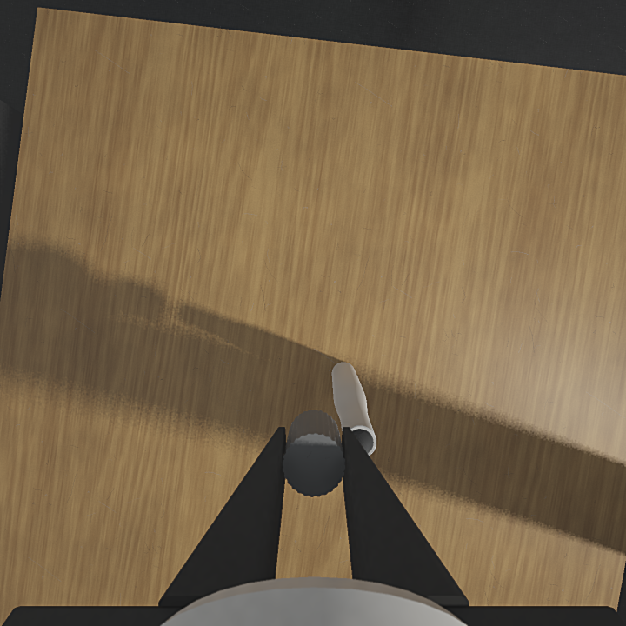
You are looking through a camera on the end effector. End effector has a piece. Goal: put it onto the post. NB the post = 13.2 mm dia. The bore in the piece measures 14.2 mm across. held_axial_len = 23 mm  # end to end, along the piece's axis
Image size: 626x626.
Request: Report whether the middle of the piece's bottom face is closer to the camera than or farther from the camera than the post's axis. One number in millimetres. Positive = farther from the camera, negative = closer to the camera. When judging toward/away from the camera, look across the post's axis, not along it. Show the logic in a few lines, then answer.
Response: Leading end at [313, 434], post at [359, 442]
Gap along the axis ≈ 1.6 mm
Pushed straight on, it lands at [314, 433]
Its miss has a component of 11.7 px closer to the camera
Scale that way ≈ 2.51 px/mm
Offset = 11.7 / 2.51 = 4.7 mm
So: -4.7
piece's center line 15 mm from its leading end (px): [313, 452]
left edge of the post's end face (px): [343, 443]
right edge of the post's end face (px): [376, 441]
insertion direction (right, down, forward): [0.04, -0.02, 1.00]
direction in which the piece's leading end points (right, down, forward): [0.00, 0.02, 1.00]
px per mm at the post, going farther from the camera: 2.5
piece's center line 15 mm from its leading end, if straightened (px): [312, 454]
